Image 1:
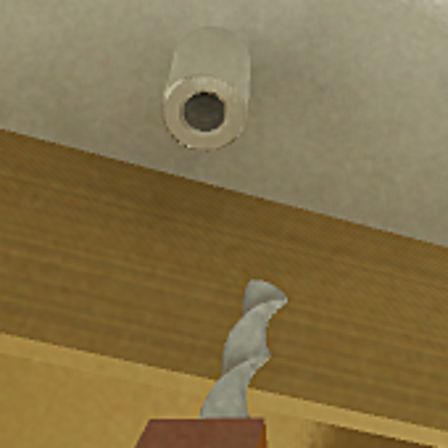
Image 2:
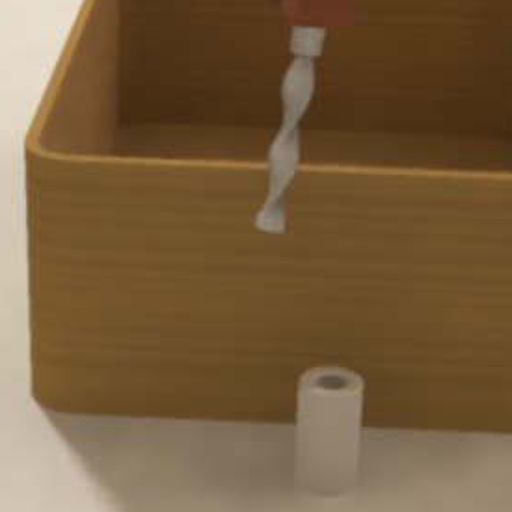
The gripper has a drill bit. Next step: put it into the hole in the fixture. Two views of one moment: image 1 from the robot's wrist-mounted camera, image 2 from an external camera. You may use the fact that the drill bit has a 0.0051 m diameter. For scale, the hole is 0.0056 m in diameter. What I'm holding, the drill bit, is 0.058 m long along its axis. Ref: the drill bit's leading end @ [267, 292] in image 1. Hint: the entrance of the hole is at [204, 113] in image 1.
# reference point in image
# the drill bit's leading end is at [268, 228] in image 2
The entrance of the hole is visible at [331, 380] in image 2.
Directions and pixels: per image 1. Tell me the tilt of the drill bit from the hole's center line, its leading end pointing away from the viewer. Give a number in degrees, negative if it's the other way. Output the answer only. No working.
1

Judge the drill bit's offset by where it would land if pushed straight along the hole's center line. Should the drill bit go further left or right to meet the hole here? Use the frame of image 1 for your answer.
left

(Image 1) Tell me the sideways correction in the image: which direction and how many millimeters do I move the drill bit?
Left, 9.5 mm

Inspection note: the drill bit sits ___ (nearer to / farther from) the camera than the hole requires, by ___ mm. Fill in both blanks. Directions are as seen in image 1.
Farther from, 12.7 mm

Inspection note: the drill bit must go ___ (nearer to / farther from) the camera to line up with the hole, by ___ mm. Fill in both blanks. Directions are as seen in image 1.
Nearer to, 12.7 mm

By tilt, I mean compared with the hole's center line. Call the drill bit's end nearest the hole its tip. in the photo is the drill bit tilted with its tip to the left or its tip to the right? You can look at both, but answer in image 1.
right

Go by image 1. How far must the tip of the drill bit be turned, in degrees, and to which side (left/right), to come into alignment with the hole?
8 degrees, left

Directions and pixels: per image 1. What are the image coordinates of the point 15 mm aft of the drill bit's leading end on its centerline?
[245, 357]

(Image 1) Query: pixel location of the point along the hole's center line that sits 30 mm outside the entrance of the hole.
[188, 215]

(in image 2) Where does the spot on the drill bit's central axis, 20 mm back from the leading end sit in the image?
[290, 121]

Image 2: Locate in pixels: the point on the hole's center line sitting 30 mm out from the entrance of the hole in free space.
[340, 222]

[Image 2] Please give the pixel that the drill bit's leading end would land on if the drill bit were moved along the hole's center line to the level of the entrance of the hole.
[263, 349]

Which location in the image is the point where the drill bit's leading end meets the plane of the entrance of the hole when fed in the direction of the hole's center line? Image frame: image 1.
[269, 205]
